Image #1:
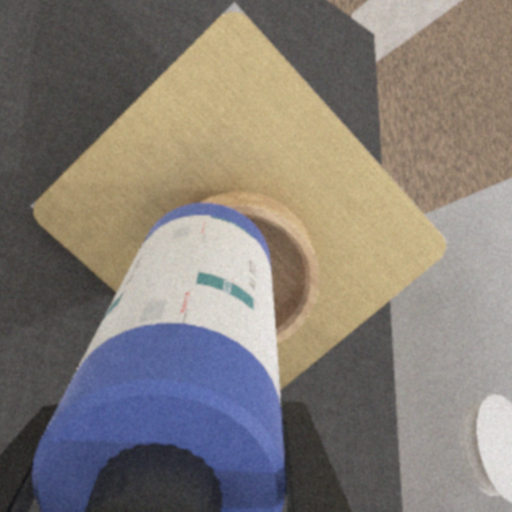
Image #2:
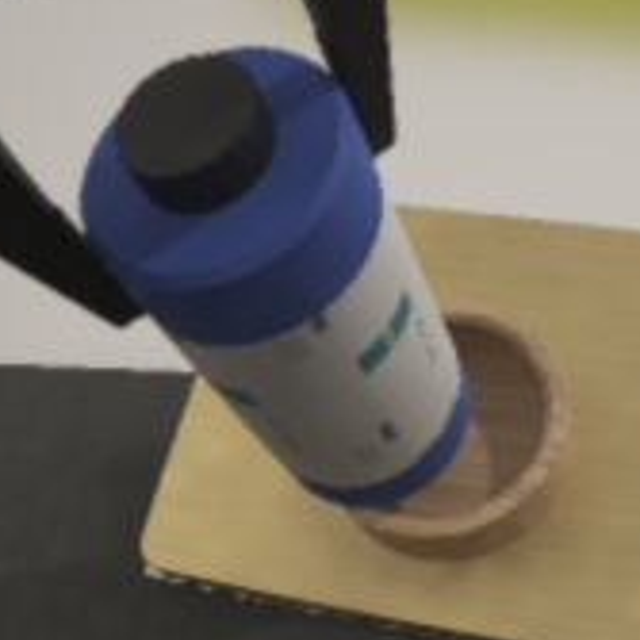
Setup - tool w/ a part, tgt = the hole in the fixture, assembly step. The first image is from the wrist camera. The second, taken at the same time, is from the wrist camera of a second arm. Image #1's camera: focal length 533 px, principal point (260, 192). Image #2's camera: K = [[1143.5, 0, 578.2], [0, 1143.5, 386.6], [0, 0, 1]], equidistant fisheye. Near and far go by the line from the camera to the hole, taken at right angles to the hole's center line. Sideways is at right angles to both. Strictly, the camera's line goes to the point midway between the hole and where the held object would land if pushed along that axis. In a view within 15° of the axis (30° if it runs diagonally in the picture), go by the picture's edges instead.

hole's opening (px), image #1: (239, 282)
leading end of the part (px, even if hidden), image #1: (206, 261)
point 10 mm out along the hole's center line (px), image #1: (239, 292)
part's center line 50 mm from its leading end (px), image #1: (193, 324)
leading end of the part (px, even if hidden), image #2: (372, 414)
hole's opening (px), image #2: (435, 413)
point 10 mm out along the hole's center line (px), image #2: (427, 396)
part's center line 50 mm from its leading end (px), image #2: (316, 327)
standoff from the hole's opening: 1 mm
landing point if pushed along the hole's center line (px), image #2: (373, 415)
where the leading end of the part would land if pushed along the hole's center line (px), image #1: (206, 261)

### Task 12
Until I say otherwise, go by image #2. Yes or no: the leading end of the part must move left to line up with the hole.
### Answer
no

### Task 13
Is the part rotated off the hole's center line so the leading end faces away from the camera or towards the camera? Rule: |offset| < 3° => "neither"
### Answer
neither

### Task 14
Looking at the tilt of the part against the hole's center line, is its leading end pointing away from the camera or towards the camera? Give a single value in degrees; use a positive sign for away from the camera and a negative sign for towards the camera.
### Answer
1.5

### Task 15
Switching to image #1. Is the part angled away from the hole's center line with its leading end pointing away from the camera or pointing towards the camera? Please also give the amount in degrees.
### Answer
towards, 1.5°

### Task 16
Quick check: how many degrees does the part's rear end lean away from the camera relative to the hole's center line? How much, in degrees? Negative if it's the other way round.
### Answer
1.5

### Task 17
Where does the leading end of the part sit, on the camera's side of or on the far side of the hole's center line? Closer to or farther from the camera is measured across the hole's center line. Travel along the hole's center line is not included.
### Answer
camera's side

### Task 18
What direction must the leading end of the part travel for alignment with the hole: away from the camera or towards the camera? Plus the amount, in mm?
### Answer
away, 8 mm
